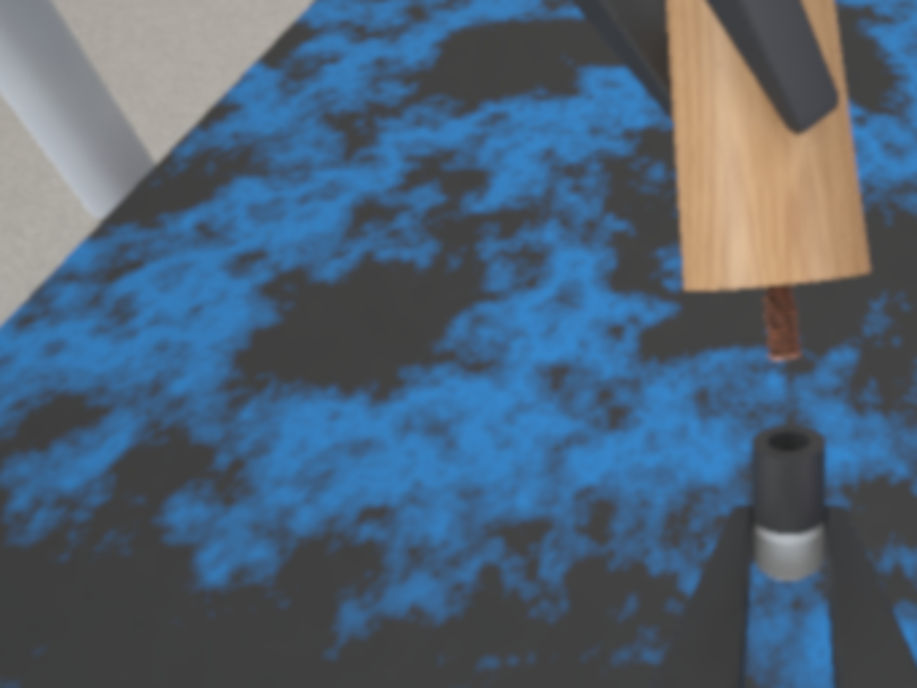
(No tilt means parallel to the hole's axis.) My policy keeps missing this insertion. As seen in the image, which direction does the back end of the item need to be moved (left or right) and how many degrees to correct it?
Right, 5 degrees

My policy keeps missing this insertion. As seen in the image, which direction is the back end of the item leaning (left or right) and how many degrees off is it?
Left, 5 degrees

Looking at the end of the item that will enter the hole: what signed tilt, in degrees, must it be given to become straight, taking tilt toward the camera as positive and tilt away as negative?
-11°

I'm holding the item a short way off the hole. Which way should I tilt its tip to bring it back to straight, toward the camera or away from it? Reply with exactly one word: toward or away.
away
